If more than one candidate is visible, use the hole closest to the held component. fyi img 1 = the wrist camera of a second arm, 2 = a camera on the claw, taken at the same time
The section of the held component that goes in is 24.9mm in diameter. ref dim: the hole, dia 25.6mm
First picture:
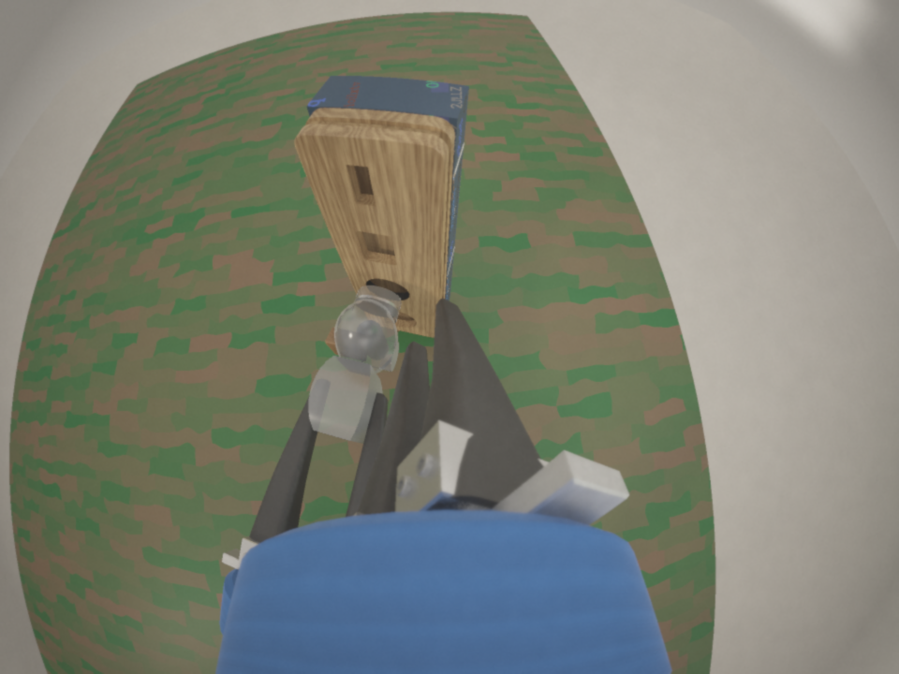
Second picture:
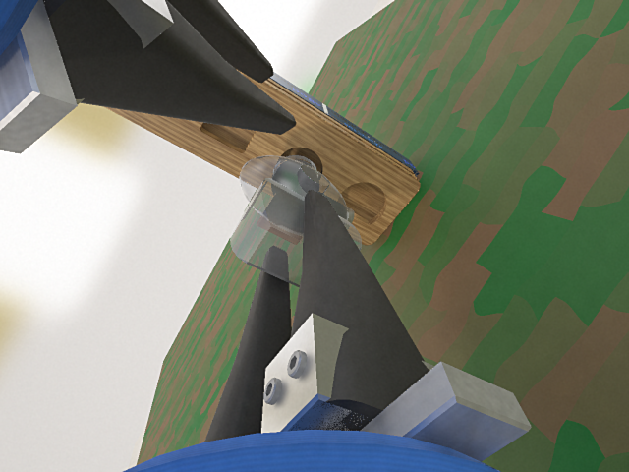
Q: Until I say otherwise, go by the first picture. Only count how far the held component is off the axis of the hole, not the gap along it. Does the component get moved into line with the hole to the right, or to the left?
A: right
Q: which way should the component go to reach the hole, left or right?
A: right
